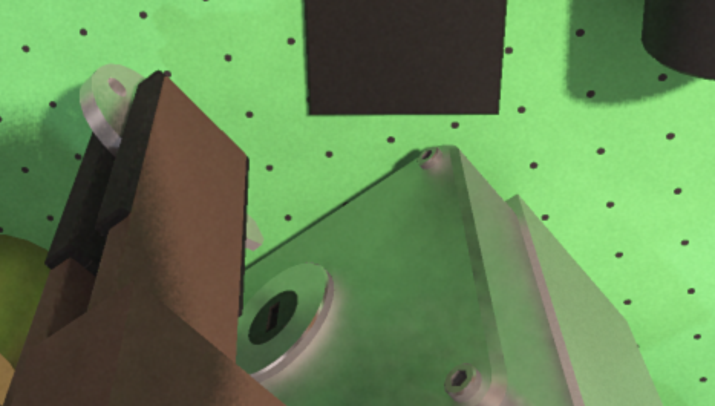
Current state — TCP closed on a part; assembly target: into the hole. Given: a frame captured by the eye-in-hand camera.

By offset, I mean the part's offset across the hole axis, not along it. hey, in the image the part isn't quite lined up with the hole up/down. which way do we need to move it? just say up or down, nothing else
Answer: down
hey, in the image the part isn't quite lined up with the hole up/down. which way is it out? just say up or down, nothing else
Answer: up
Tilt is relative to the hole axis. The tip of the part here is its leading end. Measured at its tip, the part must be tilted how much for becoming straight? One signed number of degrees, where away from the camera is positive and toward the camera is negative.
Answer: +8°
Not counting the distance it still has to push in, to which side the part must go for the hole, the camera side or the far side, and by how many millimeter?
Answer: To the far side, 8.6 mm.
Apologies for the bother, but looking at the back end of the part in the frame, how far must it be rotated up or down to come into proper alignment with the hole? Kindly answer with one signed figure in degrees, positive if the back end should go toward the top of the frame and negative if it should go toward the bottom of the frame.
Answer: -2°
